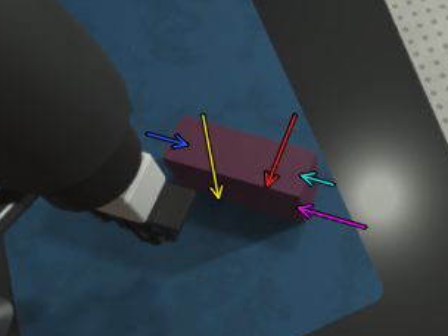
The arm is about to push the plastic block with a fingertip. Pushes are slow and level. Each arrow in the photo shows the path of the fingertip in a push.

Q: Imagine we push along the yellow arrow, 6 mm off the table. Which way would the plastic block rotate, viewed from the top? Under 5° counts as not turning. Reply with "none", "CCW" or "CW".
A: CCW
